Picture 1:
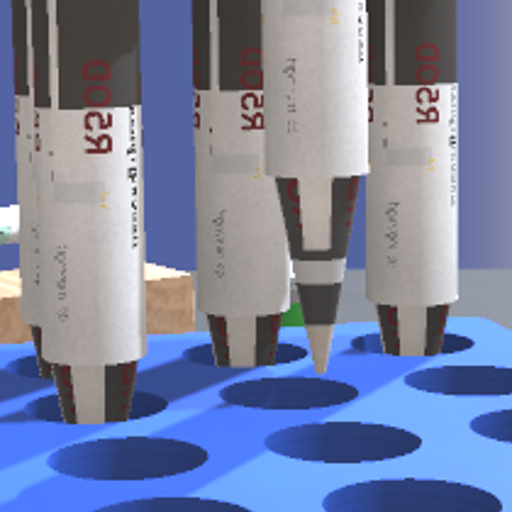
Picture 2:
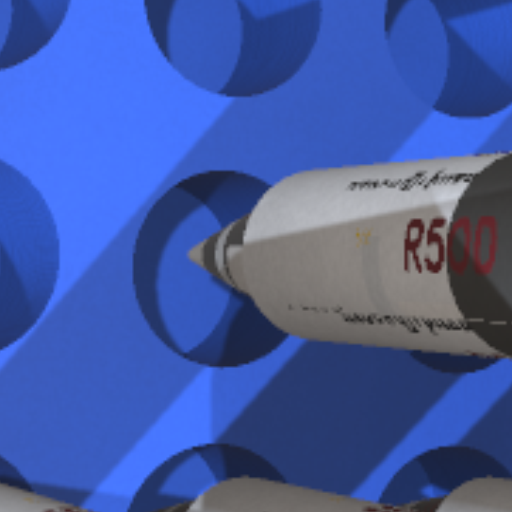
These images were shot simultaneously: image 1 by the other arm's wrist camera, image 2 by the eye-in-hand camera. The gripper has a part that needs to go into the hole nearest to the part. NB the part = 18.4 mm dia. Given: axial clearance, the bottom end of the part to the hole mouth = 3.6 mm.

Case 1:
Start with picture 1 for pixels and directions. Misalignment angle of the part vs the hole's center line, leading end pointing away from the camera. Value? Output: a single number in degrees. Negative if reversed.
-1

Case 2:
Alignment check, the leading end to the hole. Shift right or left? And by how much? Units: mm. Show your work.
Leading end at (320, 372), hole at (288, 392)
Gap along the axis ≈ 3.6 mm
Pushed straight in, it lands at (320, 392)
Its miss has a component of 32.3 px right
Scale that way ≈ 5.59 px/mm
Offset = 32.3 / 5.59 = 5.8 mm
Final answer: 5.8 mm left
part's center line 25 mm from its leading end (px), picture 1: (317, 234)
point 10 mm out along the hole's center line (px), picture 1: (287, 337)
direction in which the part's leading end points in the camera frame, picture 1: [0.02, 1.00, 0.09]
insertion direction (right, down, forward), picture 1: [0.02, 0.99, 0.12]
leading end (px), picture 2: (195, 254)
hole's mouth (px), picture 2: (224, 268)
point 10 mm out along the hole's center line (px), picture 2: (256, 266)
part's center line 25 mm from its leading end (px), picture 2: (278, 254)
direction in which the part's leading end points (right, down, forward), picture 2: [-0.43, 0.06, 0.90]
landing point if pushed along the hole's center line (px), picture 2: (184, 255)
